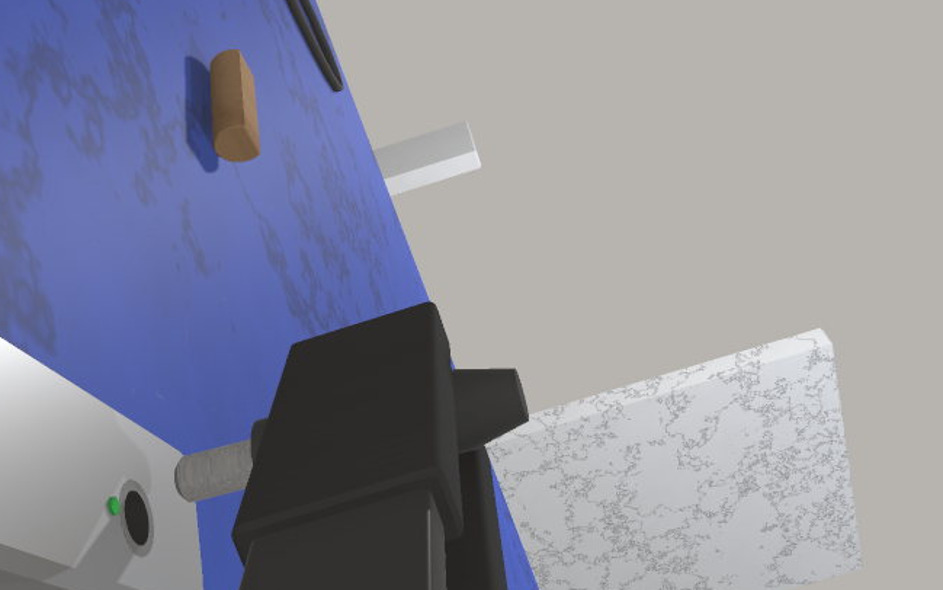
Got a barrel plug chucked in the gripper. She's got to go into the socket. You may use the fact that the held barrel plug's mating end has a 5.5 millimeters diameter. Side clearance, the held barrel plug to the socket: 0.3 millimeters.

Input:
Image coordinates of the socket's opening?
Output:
[136, 517]

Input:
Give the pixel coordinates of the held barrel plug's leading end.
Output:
[181, 480]

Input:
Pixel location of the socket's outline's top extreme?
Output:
[131, 490]

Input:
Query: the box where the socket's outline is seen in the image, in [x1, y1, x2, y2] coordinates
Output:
[124, 490, 148, 545]

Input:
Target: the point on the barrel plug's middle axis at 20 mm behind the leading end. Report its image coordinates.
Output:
[336, 441]

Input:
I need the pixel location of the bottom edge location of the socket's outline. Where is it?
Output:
[142, 545]

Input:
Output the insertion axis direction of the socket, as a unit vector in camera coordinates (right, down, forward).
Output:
[-0.95, 0.30, 0.06]

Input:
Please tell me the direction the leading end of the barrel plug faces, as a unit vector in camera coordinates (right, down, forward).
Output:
[-0.95, 0.27, 0.12]

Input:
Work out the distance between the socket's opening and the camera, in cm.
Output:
12.5 cm

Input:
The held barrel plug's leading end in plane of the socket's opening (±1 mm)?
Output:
no

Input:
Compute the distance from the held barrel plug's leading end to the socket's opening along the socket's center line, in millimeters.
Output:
3.3 mm

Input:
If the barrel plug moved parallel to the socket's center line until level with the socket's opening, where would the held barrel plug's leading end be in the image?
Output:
[155, 488]

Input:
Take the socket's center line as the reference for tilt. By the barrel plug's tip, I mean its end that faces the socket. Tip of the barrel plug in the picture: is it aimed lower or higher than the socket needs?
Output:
higher

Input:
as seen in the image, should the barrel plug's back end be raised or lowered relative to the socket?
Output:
it should be raised.

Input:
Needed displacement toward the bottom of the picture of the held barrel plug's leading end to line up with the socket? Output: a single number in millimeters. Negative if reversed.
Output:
2.6

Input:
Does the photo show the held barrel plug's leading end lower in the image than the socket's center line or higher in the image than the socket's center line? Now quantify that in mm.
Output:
higher, 2.6 mm

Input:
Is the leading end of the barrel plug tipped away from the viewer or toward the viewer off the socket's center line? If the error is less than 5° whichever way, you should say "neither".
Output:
neither

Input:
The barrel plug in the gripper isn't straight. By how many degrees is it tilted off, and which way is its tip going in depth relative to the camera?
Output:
2.9°, tip away from the camera

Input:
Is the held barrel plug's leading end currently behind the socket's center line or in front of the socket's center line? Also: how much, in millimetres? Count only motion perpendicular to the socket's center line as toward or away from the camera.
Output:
behind, 6.9 mm

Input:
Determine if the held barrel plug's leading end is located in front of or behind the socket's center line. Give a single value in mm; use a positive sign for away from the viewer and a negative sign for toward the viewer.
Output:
6.9
